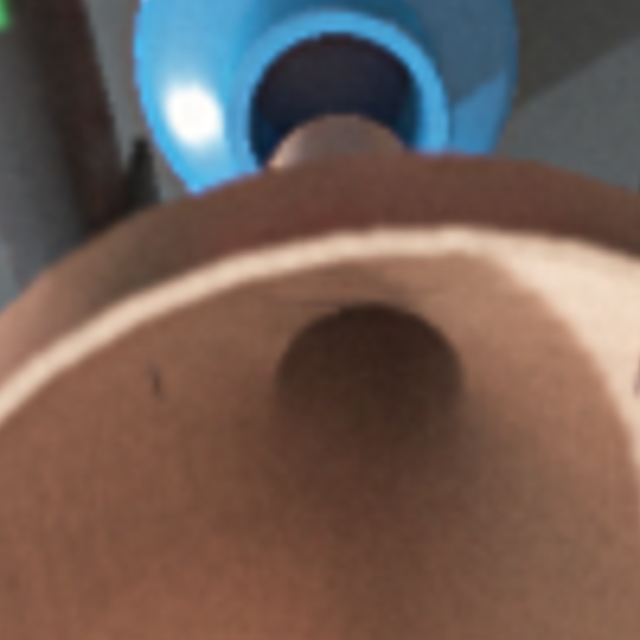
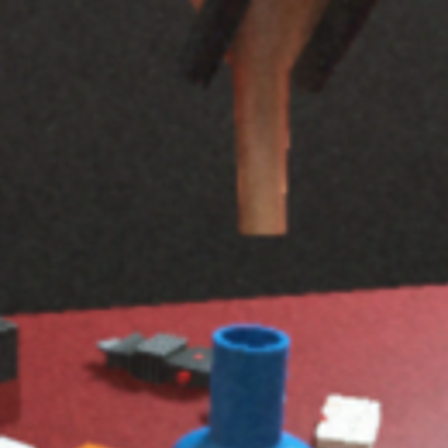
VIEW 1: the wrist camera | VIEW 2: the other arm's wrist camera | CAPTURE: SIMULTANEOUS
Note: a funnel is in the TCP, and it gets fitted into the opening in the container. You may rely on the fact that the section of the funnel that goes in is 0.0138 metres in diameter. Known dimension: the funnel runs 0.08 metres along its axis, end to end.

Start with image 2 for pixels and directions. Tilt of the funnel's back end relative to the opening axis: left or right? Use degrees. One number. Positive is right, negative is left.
-4

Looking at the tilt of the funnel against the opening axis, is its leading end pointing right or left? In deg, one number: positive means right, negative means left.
4

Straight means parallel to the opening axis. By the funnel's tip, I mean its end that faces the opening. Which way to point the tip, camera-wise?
Away from the camera.
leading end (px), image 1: [342, 185]
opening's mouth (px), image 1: [338, 125]
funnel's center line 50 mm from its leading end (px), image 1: [381, 478]
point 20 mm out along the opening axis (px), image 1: [345, 174]
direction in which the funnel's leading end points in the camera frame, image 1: [-0.10, -0.52, 0.85]
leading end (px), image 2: [261, 231]
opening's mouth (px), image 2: [251, 337]
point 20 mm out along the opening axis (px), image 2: [256, 262]
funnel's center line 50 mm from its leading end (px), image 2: [261, 22]
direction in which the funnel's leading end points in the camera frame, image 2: [0.01, 0.96, 0.27]
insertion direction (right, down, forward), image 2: [-0.06, 0.93, 0.36]
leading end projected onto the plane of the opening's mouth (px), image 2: [254, 338]
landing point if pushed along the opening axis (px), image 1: [332, 114]
